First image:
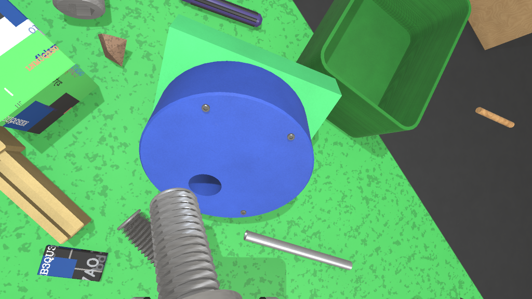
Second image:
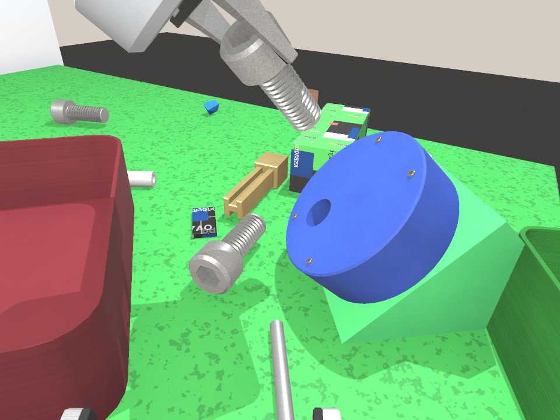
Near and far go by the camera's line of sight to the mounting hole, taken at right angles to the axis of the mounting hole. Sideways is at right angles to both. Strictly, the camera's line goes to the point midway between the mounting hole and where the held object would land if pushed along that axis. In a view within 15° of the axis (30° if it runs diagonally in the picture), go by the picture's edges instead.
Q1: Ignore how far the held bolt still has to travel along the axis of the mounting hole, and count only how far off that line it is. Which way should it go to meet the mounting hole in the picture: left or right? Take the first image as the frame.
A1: Right
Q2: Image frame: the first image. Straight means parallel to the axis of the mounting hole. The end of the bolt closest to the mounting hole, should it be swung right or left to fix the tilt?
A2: It should be swung right.
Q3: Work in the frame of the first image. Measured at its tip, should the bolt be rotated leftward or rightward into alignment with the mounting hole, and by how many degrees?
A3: Rightward, 20.0°
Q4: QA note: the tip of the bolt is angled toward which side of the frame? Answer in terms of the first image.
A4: Left
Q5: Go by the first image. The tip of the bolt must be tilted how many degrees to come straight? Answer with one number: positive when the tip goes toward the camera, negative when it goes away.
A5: +7.4°
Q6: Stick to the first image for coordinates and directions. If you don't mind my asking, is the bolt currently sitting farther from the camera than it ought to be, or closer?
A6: closer
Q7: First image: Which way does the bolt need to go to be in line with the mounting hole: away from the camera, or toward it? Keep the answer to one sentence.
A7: It needs to go away from the camera.
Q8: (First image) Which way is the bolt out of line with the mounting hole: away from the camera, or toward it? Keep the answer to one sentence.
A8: It is out of line toward the camera.
